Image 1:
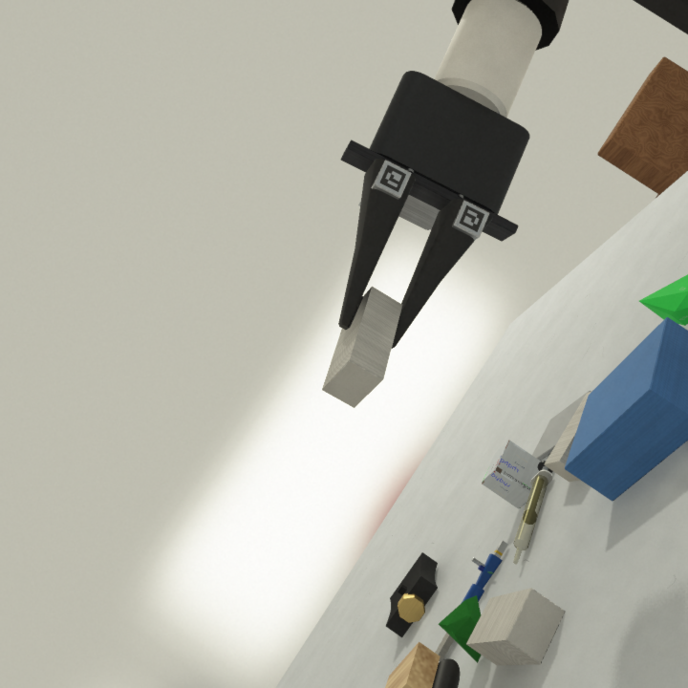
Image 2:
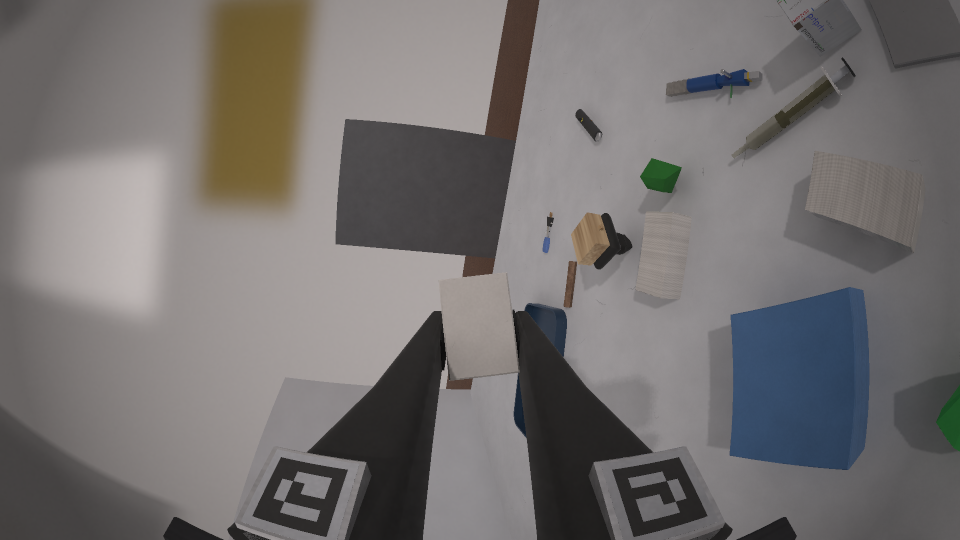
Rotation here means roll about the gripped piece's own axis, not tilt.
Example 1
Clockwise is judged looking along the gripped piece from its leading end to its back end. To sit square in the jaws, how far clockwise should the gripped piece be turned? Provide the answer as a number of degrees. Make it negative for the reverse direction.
-7
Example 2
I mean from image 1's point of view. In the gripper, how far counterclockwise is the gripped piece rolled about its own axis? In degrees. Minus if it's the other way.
-7
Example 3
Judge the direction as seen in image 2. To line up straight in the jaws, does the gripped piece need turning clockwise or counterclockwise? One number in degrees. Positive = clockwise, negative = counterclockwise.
7
